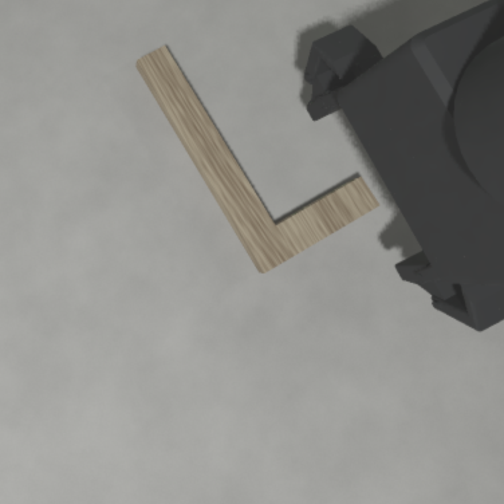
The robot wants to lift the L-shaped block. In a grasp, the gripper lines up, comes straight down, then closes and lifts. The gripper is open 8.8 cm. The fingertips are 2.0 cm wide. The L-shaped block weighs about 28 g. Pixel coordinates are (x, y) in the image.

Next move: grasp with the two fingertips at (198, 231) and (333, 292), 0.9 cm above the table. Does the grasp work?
No
